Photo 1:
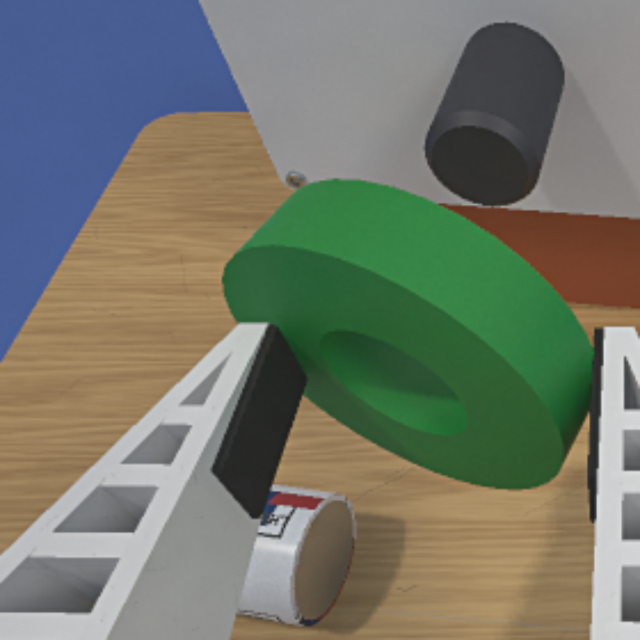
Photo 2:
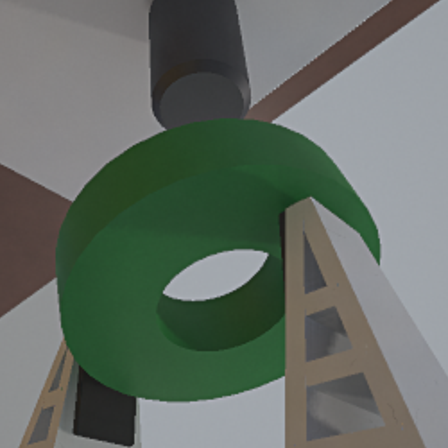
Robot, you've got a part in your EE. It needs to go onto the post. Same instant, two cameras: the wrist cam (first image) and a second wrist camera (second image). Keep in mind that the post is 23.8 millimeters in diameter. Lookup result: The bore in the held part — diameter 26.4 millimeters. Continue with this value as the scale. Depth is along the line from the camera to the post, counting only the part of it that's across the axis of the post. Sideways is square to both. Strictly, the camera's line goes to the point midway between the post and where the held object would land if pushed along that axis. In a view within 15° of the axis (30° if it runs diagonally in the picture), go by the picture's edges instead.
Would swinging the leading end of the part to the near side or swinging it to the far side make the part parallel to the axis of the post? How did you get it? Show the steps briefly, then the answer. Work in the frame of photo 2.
If it were straight, the part would be seen about 55° from end-on
It's seen about 44° from end-on
Its back end leans 55 - 44 = 11° to the near side, so its leading end points to the far side
Answer: Near side

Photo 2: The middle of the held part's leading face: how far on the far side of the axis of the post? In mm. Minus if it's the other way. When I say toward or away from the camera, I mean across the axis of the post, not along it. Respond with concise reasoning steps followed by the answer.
Photo 2: leading end at (207, 254), post at (201, 107)
Photo 1: leading end at (438, 321), post at (480, 167)
Let g be the gap along the axis, d the offset away from photo 2's camera, and s the offset to the right in photo 2
s ≈ -1.7 mm
In photo 2 it looks 28.0 mm out along the axis: 0.65 g + 0.76 d + 0.01 s = 28.0
In photo 1 it looks 26.4 mm out along the axis: 0.66 g - 0.72 d - 0.21 s = 26.4
Solving: g = 41.2 mm, d = 1.6 mm
Answer: 1.6

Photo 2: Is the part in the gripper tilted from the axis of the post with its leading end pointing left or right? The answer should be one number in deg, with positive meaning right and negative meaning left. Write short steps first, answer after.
Leading end at (207, 254)
10 mm back along its center line: (220, 288)
If it were straight, that would be at (211, 296)
The difference has a component of 9.8 px right
At about 5.26 px/mm, that's 9.8 / 5.26 = 1.9 mm
Its back end leans asin(1.9 / 10) = 11° that way, so its leading end points left
Answer: -11
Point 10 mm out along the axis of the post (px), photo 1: (468, 200)
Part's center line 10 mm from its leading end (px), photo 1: (407, 365)
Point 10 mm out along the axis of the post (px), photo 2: (204, 137)
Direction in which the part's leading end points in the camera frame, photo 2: [-0.23, -0.69, 0.69]
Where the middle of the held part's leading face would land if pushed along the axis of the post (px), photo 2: (195, 113)
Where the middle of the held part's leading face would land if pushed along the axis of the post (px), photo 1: (491, 167)

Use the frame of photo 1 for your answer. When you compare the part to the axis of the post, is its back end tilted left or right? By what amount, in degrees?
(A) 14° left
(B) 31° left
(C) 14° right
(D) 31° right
A
